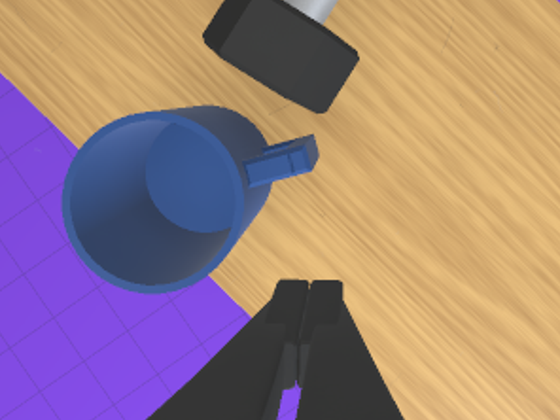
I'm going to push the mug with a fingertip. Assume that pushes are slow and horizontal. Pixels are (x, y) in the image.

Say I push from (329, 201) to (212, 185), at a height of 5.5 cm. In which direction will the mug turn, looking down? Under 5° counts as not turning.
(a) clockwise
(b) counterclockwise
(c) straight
c
